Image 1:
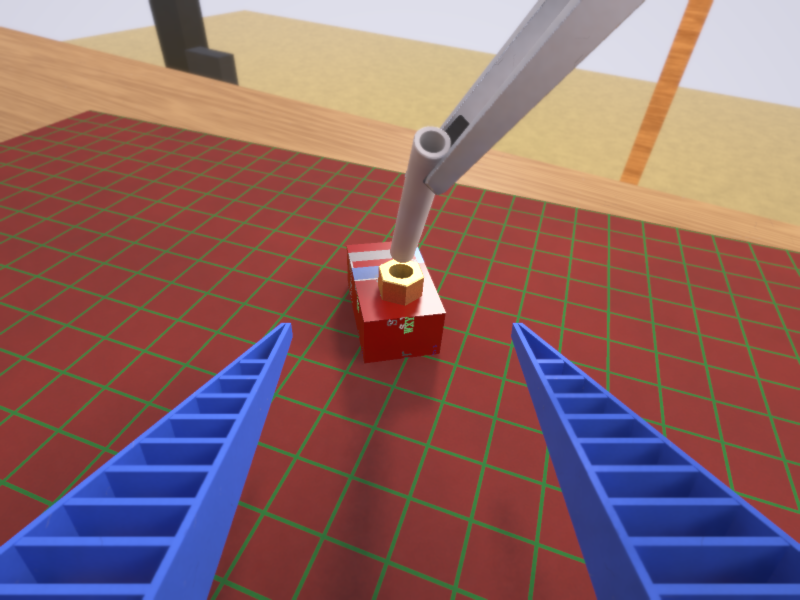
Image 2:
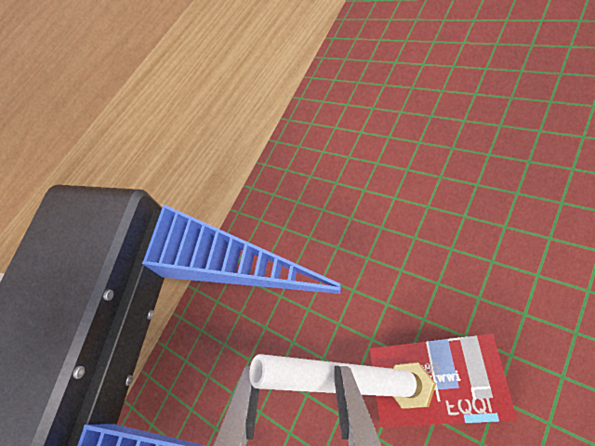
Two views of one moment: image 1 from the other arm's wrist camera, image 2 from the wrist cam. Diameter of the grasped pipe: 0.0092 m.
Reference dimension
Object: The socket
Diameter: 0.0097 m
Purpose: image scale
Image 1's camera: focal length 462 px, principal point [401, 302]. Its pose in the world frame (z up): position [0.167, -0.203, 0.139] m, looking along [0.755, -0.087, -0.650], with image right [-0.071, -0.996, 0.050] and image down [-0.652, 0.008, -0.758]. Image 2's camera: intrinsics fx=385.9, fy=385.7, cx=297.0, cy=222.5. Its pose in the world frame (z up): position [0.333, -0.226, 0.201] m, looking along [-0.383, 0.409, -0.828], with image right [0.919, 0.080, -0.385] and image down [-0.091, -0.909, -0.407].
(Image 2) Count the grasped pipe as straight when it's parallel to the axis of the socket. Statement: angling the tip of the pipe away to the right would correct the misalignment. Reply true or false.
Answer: false
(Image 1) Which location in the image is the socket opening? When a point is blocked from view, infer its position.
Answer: [401, 271]
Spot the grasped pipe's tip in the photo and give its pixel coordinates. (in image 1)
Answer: [402, 251]
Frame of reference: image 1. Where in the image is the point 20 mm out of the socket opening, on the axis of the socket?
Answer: [403, 226]
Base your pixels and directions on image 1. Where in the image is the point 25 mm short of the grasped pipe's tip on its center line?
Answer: [411, 219]
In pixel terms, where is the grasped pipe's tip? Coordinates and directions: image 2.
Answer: [406, 383]
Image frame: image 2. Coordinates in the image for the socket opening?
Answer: [409, 384]
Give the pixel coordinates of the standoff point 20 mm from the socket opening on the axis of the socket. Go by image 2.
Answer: [401, 381]
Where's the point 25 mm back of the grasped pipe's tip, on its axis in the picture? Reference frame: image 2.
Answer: [357, 379]
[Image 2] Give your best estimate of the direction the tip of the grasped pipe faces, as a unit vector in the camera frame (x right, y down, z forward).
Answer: [0.81, 0.27, 0.52]
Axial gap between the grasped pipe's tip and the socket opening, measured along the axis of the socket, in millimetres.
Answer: 9.0 mm
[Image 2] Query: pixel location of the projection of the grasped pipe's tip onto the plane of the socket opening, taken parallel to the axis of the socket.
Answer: [409, 384]
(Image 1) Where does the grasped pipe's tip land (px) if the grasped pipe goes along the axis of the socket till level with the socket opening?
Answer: [401, 271]
